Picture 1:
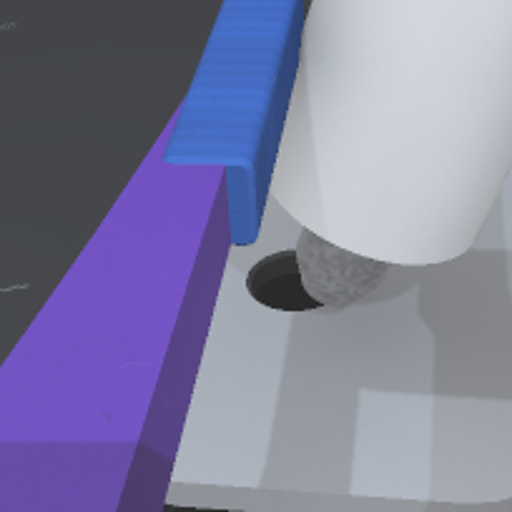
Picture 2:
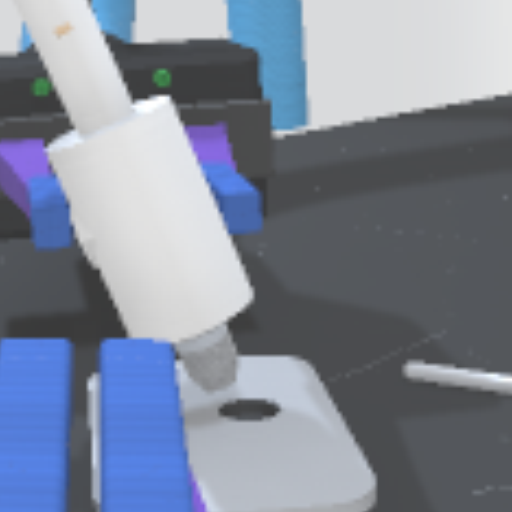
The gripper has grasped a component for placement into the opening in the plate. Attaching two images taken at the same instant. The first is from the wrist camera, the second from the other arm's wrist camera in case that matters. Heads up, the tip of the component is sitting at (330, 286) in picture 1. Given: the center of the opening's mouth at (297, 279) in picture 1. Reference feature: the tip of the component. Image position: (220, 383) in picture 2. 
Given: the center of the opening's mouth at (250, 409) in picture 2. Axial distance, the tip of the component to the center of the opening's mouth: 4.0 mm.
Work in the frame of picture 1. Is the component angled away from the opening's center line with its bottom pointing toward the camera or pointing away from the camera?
Away
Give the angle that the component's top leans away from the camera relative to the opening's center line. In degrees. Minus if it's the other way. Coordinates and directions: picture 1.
-4
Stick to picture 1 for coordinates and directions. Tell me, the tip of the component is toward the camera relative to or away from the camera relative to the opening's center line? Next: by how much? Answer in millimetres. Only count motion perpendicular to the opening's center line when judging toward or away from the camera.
Toward, 7.2 mm
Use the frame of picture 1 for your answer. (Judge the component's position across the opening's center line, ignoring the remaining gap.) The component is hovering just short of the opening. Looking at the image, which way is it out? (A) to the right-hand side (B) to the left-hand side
A
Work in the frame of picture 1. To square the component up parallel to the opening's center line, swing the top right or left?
Left
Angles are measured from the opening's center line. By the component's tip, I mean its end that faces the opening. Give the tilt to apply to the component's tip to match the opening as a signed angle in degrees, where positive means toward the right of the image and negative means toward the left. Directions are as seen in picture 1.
+19°
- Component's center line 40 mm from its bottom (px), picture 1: (440, 17)
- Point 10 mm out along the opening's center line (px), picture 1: (294, 215)
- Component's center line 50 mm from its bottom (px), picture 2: (129, 173)
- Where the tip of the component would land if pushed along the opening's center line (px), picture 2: (221, 401)
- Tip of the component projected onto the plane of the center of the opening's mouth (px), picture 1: (331, 312)
